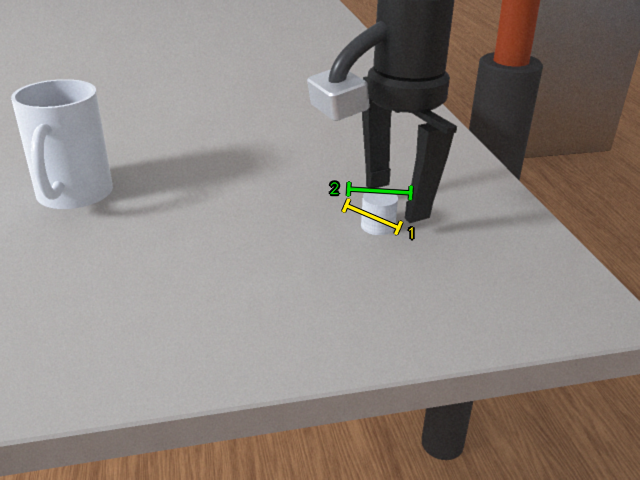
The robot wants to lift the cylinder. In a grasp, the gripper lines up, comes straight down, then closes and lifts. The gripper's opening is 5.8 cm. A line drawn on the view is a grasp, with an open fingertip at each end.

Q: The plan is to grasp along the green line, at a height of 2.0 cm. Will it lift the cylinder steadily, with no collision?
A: No.
